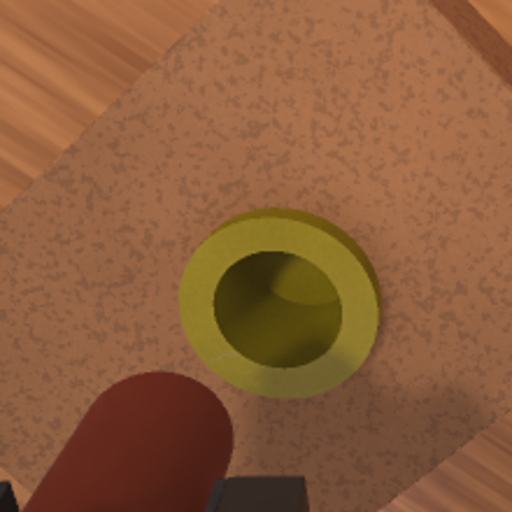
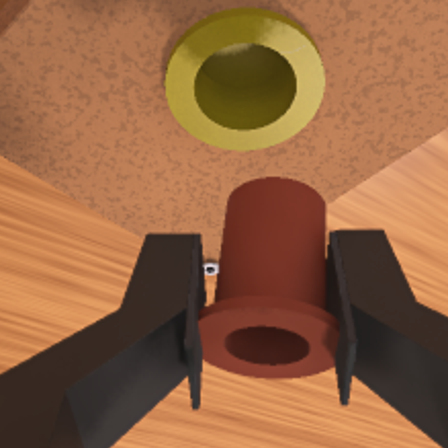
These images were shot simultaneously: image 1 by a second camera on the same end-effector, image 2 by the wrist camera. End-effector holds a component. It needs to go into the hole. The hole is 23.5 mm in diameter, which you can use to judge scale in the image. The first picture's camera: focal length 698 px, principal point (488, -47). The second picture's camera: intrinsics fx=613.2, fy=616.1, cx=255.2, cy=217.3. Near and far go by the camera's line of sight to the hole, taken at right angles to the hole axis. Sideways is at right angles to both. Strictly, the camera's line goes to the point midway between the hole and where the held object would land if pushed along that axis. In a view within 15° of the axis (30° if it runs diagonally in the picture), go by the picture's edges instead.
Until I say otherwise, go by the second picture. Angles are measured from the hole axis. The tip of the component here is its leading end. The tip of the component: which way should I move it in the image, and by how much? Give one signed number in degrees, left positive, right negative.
8°

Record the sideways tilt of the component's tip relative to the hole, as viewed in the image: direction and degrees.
Right, 8°

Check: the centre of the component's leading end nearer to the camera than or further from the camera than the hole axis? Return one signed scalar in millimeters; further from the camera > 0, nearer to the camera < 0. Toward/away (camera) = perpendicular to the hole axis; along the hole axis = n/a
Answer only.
6

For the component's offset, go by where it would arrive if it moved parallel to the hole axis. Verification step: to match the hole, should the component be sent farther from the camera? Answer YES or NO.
NO

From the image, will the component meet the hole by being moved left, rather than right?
Yes

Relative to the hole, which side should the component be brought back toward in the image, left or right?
Left

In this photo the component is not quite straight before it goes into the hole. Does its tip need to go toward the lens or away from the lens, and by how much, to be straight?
Away from the lens, 5°
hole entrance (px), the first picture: (277, 310)
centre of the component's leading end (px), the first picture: (156, 443)
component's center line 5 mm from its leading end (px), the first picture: (141, 474)
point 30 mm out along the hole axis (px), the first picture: (202, 459)
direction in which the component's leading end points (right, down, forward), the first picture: [-0.09, -0.07, 0.99]
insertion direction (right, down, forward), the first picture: [0.05, -0.17, 0.98]
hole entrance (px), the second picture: (245, 89)
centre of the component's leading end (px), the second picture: (276, 210)
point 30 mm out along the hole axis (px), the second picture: (253, 180)
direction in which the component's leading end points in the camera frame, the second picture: [0.08, -0.79, 0.61]
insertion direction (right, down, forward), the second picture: [-0.06, -0.73, 0.68]
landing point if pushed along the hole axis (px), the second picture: (264, 108)
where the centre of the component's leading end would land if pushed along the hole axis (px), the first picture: (252, 282)

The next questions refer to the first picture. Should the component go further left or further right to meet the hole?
right

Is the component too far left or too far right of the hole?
left
